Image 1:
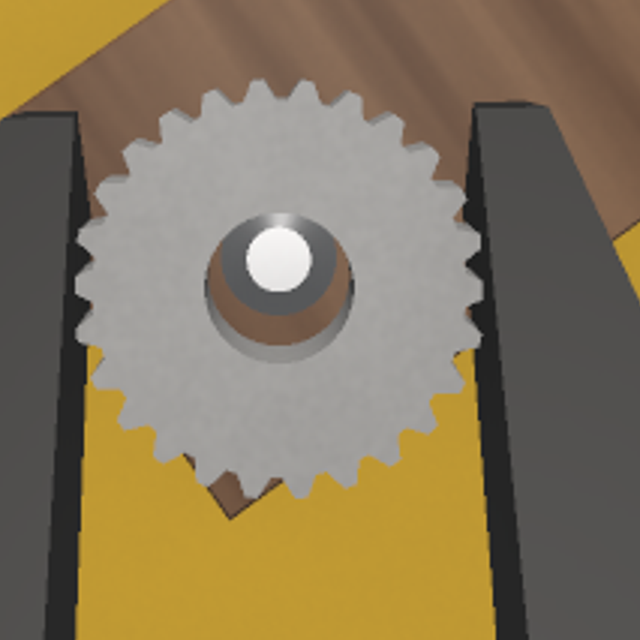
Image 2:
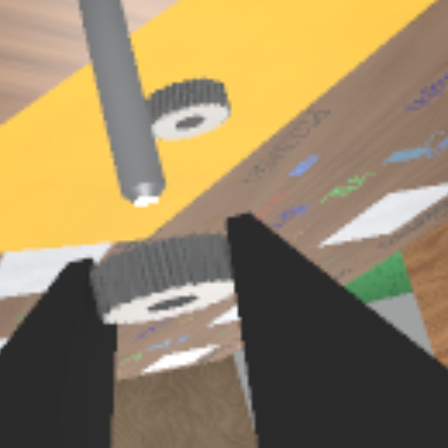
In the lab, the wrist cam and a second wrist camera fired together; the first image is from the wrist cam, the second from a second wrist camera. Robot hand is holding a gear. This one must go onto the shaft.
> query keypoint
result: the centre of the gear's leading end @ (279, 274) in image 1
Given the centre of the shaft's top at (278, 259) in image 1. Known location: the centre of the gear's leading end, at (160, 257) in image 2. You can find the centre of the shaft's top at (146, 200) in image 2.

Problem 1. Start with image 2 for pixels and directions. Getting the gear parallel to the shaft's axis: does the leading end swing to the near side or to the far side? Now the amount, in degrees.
0°
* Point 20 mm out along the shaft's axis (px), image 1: (279, 291)
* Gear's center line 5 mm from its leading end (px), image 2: (168, 286)
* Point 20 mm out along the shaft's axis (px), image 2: (175, 314)
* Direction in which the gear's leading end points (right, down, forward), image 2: [-0.27, -0.89, 0.36]
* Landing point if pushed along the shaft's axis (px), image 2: (146, 200)
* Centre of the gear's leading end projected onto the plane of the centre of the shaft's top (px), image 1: (278, 259)
